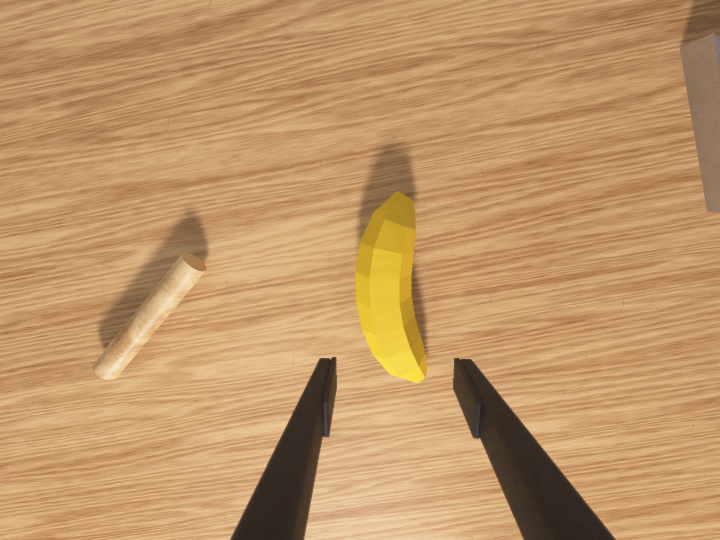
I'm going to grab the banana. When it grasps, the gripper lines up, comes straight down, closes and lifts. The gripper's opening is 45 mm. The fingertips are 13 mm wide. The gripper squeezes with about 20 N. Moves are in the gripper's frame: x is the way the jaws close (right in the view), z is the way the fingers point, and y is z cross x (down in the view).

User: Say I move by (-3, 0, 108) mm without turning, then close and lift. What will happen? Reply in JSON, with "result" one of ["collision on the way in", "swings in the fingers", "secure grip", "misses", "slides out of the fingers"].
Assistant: {"result": "secure grip"}

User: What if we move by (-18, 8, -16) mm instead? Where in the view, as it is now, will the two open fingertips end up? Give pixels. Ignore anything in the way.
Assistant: (284, 414) and (411, 415)

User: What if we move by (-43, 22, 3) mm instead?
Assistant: (234, 416) and (343, 417)

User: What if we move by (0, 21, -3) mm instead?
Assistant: (337, 423) and (452, 424)

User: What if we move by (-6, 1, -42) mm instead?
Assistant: (303, 444) and (463, 446)

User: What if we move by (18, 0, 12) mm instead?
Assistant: (381, 358) and (489, 359)

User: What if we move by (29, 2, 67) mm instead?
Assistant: (397, 319) and (479, 319)

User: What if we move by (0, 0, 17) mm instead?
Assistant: (339, 353) and (444, 354)

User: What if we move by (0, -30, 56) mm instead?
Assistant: (344, 265) and (432, 265)
